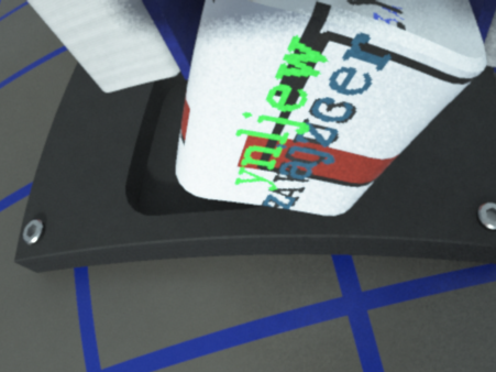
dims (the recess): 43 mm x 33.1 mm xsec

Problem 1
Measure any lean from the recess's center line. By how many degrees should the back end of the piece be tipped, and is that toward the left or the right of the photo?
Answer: 22.5°, toward the left.
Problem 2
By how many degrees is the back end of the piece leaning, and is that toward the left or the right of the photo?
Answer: 22.5°, toward the right.
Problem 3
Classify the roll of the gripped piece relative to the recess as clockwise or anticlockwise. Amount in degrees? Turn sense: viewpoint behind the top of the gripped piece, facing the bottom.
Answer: 1.1° anticlockwise
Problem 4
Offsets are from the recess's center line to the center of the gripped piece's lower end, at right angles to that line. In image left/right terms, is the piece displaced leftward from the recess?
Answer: No
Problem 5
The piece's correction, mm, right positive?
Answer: -9.9 mm
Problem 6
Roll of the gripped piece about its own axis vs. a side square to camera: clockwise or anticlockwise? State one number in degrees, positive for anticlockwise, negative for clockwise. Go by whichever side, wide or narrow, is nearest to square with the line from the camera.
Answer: 12.1
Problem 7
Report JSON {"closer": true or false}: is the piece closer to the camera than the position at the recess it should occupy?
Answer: {"closer": true}
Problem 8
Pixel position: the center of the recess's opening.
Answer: [215, 118]
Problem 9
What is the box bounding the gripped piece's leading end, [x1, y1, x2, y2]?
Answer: [178, 39, 347, 217]
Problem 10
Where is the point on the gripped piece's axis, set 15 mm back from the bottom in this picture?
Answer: [306, 46]
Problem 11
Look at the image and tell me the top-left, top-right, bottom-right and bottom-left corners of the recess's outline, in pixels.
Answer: [162, 58], [307, 44], [290, 208], [118, 220]
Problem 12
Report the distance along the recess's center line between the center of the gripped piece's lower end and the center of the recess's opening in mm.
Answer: 12.9 mm
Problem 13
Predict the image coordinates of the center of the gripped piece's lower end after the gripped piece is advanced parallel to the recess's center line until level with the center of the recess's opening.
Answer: [283, 158]
